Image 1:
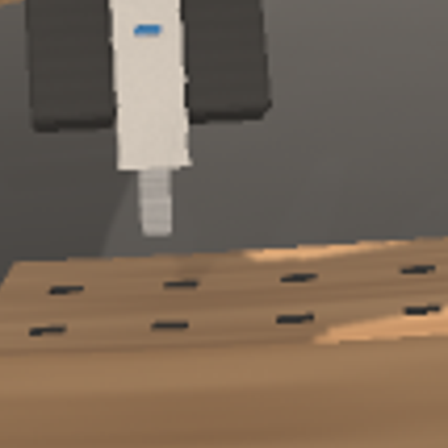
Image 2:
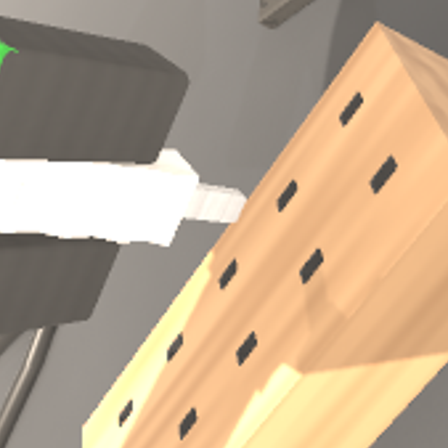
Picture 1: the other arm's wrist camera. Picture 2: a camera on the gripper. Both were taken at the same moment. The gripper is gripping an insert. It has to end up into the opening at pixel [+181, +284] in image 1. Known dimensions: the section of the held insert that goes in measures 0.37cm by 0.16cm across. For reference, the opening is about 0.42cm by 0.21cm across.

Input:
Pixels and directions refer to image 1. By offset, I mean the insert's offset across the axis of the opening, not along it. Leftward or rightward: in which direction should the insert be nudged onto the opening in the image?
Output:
Rightward

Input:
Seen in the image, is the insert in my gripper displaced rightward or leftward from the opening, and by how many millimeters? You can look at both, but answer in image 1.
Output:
Leftward, 2 mm

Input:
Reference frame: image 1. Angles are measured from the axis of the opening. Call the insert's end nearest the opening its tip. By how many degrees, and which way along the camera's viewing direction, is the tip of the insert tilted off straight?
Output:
11.1° toward the camera

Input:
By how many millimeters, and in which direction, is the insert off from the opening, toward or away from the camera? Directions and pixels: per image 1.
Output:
5 mm toward the camera

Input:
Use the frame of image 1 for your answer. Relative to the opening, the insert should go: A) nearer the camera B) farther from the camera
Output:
B

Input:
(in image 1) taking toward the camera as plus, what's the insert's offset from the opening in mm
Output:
+5 mm

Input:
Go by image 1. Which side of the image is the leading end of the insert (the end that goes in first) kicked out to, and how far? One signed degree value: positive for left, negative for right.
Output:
2.8°

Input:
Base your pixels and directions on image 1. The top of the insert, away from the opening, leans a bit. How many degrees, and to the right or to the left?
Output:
2.8° to the right

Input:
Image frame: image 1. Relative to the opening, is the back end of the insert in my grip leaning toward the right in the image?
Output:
Yes
